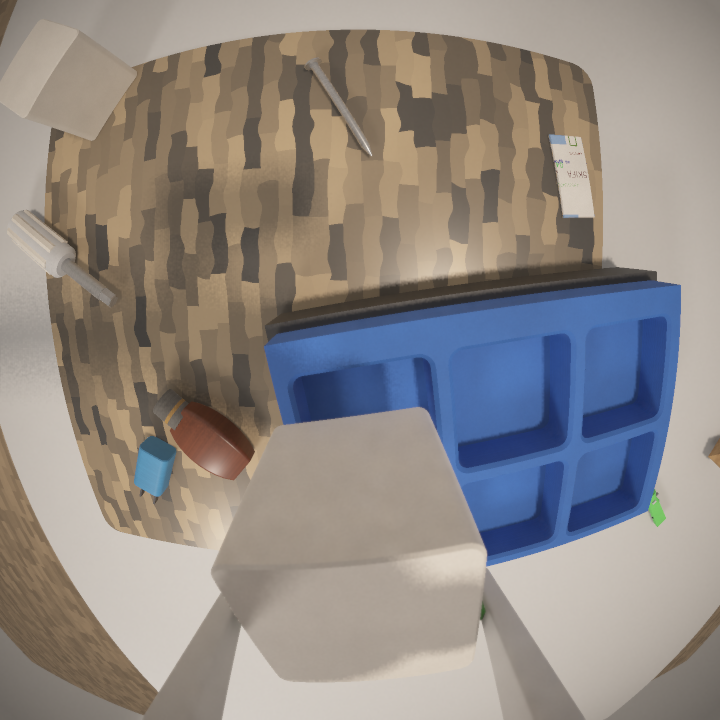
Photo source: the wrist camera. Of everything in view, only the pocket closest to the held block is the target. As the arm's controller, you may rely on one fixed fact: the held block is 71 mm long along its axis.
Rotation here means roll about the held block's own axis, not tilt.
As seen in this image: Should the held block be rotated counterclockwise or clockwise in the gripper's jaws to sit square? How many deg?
clockwise, 8°

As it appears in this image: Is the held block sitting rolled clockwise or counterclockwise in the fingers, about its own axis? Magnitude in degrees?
counterclockwise, 8°

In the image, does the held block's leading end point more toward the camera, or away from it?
away

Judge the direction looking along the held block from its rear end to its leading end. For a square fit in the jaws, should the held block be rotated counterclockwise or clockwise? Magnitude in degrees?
clockwise, 8°
